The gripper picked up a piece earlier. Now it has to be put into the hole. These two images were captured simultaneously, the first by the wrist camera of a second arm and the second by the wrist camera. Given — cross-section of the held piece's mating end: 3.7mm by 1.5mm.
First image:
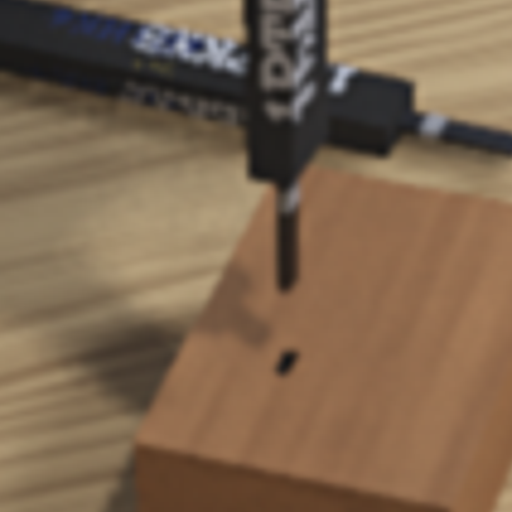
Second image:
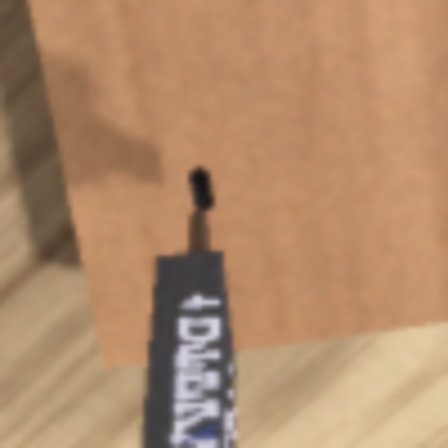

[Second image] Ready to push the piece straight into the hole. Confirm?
Not yet. Swing the piece's back end 4 degrees away from the viewer, pivoting on its tip. Turn it 2 degrees anticlockwise, as seen from its back end. Move the piece 1.1 mm away from the viewer. Then push it straight in.
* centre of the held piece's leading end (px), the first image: (288, 282)
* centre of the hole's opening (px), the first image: (286, 362)
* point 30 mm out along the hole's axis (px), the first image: (280, 103)
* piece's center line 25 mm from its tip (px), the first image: (286, 48)
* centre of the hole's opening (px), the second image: (201, 189)
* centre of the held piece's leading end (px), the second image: (200, 232)
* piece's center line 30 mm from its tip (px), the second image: (191, 428)
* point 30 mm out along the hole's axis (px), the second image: (203, 396)
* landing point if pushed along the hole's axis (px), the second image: (199, 177)
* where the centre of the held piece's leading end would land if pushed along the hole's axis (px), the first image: (290, 355)

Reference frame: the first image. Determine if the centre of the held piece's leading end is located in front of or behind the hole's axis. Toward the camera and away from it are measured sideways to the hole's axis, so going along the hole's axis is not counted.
behind

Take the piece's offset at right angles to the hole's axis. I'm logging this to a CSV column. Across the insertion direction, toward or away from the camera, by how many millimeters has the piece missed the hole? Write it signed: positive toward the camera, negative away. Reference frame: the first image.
-1.0

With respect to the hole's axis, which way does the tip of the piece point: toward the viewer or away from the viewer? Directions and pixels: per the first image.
toward

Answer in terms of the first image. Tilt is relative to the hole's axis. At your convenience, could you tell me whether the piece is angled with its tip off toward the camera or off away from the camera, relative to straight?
Toward
